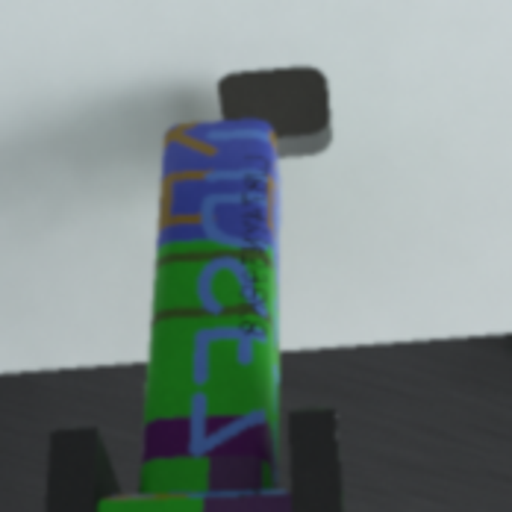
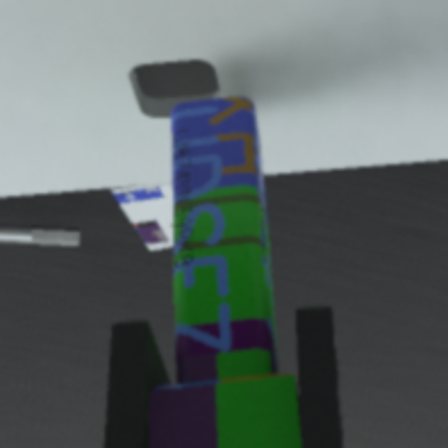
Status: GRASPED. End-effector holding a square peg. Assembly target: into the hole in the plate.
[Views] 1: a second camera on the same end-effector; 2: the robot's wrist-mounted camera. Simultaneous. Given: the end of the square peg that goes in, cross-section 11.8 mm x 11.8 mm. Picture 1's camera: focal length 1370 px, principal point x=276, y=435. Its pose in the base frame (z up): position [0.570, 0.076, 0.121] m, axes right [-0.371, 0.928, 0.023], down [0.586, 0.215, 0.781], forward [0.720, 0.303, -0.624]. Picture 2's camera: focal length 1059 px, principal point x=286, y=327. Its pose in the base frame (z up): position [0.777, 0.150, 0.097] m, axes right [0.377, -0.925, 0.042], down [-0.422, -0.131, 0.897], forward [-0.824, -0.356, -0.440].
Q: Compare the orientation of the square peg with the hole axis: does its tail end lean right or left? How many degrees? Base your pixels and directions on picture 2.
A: 1° right
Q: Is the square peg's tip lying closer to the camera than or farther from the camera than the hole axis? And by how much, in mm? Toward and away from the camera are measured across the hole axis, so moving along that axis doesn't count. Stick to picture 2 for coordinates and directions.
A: 0.5 mm closer
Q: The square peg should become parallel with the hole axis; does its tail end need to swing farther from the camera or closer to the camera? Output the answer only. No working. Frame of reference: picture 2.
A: Farther
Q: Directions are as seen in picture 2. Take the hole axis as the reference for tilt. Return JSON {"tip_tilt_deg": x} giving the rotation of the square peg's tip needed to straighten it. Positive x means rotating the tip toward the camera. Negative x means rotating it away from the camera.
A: {"tip_tilt_deg": 7}
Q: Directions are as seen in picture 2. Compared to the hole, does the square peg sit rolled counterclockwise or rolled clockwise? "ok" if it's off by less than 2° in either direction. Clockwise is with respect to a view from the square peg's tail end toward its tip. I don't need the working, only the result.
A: ok
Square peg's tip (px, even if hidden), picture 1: x=223, y=155
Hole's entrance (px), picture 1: x=274, y=115
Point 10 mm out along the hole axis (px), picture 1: x=276, y=174
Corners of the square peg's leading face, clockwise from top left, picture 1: x=168, y=124, x=266, y=118, x=275, y=185, x=183, y=190
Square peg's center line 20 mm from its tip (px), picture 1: x=217, y=302
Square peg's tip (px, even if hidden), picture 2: x=216, y=125
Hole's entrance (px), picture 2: x=176, y=90
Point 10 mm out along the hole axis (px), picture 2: x=176, y=146
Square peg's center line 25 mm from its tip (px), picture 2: x=223, y=266
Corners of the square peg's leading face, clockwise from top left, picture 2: x=173, y=103, x=248, y=94, x=256, y=145, x=186, y=154
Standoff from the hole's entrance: 6.6 mm
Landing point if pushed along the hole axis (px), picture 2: x=215, y=88
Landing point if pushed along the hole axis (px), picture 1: x=223, y=116
